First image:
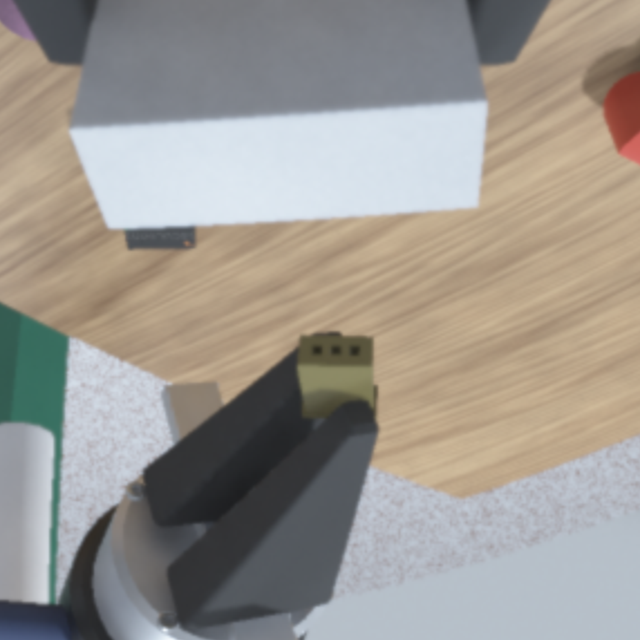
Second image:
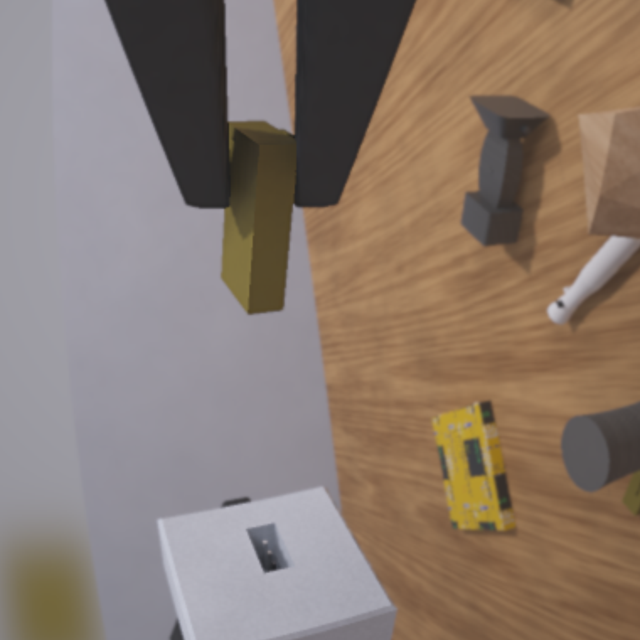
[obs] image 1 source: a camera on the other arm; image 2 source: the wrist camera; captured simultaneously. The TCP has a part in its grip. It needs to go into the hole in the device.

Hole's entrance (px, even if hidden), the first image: (324, 80)
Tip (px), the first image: (335, 350)
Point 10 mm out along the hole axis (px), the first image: (330, 138)
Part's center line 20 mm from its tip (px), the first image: (339, 394)
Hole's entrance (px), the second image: (269, 547)
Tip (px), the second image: (250, 295)
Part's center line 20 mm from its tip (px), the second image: (259, 165)
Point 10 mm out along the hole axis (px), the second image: (269, 512)
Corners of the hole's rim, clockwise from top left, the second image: (245, 528), (274, 522), (295, 566), (264, 573)
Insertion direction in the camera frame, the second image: [0.00, 0.94, 0.34]
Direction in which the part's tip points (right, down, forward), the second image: [-0.07, 0.94, 0.33]
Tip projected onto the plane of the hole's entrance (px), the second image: (256, 558)
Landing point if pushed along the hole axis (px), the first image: (307, 103)
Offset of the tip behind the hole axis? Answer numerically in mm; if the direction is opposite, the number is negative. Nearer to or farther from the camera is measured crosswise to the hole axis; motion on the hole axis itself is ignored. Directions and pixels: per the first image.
-3
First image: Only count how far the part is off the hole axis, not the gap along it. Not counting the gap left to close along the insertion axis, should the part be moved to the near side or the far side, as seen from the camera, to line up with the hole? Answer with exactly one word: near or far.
far
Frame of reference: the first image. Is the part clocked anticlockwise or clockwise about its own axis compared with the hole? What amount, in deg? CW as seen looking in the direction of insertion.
Anticlockwise, 5 degrees
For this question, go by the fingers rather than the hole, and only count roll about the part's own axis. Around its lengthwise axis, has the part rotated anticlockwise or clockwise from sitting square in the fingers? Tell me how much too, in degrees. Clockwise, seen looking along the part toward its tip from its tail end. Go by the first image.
Anticlockwise, 21 degrees
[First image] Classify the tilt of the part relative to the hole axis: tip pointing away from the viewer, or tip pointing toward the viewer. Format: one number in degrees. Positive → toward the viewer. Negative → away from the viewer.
4
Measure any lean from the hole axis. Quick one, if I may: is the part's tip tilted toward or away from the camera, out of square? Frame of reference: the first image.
Toward
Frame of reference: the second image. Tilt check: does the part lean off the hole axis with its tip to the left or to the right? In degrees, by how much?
Left, 4 degrees
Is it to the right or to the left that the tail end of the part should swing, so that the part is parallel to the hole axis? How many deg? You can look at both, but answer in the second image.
Left, 4 degrees
